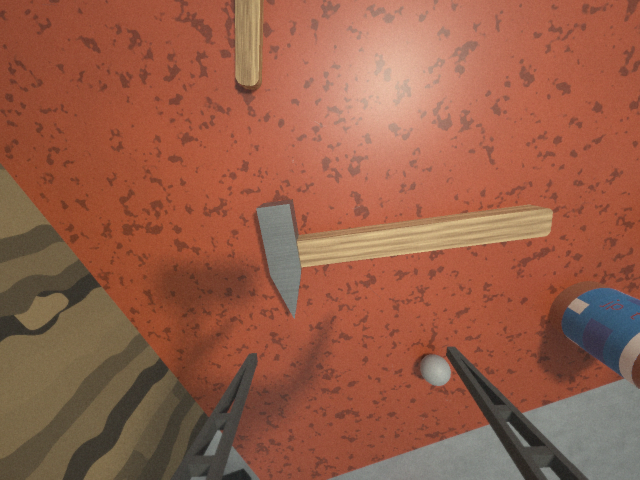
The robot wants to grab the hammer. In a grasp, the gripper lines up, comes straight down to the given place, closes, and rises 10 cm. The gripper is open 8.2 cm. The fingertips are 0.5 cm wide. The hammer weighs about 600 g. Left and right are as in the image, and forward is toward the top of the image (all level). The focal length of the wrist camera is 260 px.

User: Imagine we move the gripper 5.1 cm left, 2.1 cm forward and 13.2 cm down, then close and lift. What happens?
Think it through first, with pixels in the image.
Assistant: Open fingertips: [233, 231] and [324, 227]
Their height above the table: 1.7 cm
Way in: clear.
The fingers overlap it by 1.1 cm from their tips.
Width at the pads: 2.8 cm
Once gripped, the pads press on it about 5° from head-on.
Weight: about 600 g
Center of mass: [300, 248], 2.5 cm horizontally from the middle of where it's gripped
The pads can hold that.
Answer: It's held firmly, and lifts cleanly.
